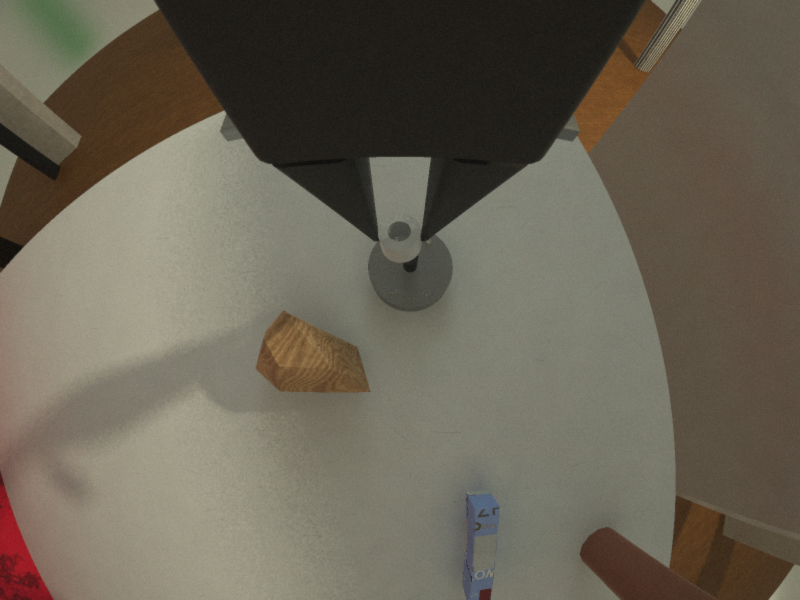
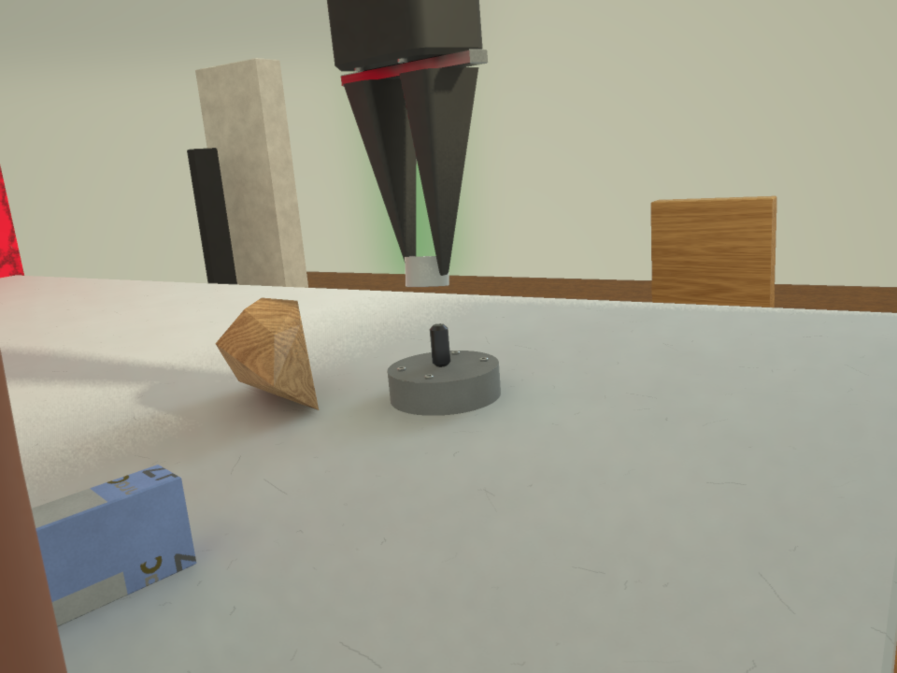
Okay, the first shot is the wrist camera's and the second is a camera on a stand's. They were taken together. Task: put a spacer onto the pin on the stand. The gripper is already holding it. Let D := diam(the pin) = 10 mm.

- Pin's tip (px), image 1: (410, 256)
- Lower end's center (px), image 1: (401, 244)
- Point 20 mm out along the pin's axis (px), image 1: (411, 244)
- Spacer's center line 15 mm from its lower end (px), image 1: (399, 231)
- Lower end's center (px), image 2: (427, 285)
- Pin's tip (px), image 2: (438, 324)
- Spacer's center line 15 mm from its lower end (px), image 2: (426, 257)
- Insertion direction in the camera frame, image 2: [0.08, 0.97, 0.24]
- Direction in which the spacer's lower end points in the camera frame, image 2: [0.03, 0.99, 0.11]
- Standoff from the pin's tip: 20.7 mm
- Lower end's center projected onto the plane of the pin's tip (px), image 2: (430, 323)
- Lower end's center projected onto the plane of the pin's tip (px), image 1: (401, 256)
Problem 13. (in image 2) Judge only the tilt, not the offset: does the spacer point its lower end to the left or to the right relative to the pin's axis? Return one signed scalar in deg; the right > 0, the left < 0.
-3.1
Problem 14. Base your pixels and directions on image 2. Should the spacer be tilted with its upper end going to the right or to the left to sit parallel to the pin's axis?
Left
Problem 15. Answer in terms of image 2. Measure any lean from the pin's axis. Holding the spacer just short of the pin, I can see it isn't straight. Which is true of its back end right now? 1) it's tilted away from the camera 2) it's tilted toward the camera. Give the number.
1
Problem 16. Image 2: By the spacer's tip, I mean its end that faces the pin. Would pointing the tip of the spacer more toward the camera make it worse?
Yes
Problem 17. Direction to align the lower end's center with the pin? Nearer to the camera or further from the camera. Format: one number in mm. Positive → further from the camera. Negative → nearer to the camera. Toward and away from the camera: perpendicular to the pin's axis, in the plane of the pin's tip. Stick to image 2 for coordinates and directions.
-4.1
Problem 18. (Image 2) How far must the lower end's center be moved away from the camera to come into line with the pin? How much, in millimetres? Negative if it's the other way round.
-4.1
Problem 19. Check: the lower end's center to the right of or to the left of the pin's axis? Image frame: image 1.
Left
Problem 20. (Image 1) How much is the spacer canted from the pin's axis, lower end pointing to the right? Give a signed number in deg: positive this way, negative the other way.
3.7
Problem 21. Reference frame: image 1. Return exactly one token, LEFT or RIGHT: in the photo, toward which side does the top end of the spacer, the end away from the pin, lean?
LEFT
